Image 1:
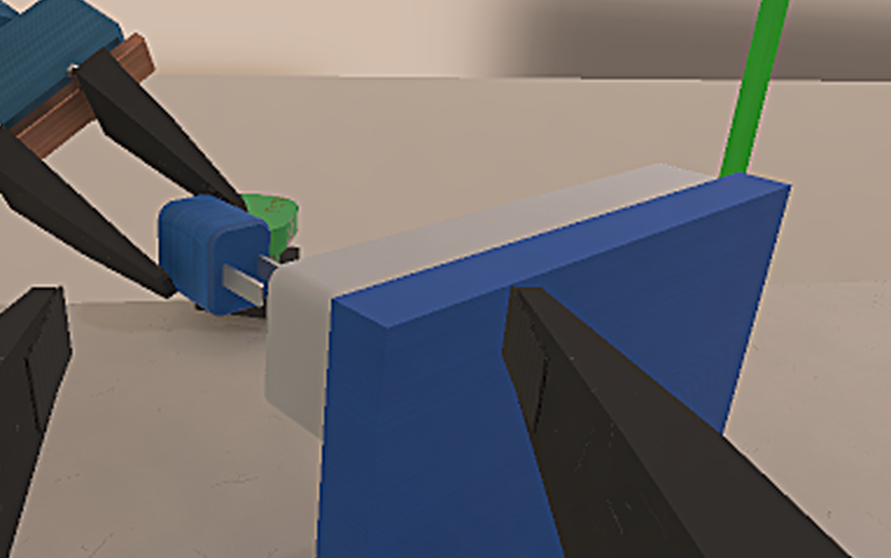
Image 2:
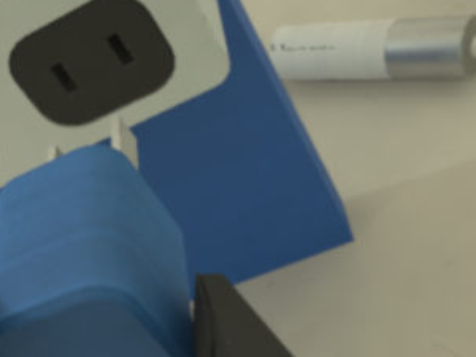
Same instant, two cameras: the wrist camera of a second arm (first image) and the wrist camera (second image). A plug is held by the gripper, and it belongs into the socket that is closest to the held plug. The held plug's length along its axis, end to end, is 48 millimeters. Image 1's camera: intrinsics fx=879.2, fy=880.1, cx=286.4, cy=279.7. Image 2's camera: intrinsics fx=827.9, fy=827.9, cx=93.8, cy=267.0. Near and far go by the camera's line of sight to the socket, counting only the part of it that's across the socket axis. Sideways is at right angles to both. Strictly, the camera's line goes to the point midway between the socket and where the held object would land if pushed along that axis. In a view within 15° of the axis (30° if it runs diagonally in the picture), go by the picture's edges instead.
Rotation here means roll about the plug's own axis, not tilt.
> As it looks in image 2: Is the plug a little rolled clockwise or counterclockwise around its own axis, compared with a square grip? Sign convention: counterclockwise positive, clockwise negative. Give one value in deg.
30.7

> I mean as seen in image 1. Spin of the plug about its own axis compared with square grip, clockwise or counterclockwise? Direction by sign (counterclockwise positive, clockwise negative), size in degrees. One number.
-30.7

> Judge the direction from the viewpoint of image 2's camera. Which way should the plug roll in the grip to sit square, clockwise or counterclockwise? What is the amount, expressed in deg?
30.7° clockwise

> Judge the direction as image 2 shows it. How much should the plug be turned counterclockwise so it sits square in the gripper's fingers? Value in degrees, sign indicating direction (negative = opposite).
-30.7

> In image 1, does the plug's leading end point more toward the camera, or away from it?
toward
